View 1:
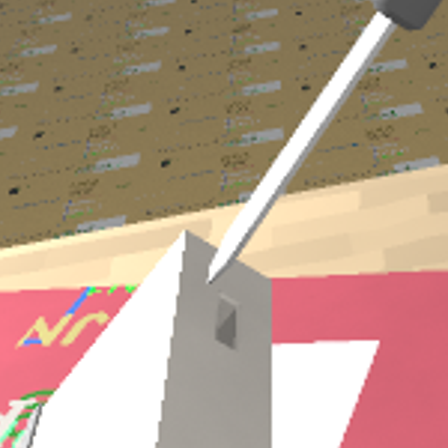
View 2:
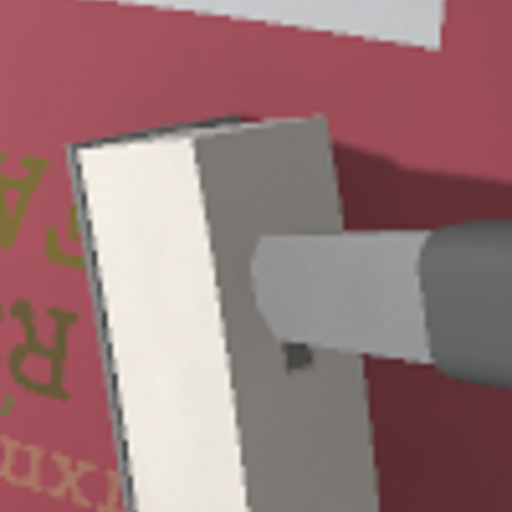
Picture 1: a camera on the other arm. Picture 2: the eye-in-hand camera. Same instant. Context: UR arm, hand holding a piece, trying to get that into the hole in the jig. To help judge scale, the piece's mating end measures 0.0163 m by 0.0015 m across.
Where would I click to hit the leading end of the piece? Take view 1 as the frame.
[210, 276]
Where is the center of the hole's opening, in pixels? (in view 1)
[228, 321]
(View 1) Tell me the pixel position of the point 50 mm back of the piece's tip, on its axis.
[331, 99]
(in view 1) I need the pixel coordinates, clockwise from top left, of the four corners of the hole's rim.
[221, 294], [238, 304], [236, 349], [217, 339]
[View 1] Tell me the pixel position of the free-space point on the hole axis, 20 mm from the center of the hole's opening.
[281, 256]
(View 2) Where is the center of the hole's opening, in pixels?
[294, 311]
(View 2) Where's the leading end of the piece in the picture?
[255, 286]
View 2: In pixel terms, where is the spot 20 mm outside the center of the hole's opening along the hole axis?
[348, 320]
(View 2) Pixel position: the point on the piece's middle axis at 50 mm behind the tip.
[383, 294]
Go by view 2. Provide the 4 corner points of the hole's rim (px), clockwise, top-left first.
[272, 255], [298, 250], [314, 365], [289, 371]
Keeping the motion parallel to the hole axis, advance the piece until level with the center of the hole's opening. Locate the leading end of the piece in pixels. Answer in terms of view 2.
[245, 284]
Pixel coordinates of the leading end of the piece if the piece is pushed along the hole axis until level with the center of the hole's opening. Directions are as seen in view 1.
[198, 290]
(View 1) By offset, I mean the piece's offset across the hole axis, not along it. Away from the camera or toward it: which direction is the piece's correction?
Toward the camera.
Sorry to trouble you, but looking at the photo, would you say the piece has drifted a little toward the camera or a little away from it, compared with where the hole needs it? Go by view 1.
away
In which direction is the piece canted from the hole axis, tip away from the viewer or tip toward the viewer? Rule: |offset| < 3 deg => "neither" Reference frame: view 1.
neither
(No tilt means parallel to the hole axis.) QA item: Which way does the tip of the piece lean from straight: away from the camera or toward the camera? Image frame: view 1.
The tip leans 2° toward the camera.
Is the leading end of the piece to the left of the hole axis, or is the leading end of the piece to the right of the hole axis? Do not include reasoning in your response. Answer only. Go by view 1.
Left
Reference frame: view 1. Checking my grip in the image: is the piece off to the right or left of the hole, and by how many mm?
Left, 10 mm
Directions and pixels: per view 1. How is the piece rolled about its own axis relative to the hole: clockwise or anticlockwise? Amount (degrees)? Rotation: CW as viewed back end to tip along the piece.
Clockwise, 1 deg
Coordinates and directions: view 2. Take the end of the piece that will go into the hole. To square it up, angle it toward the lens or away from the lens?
Toward the lens
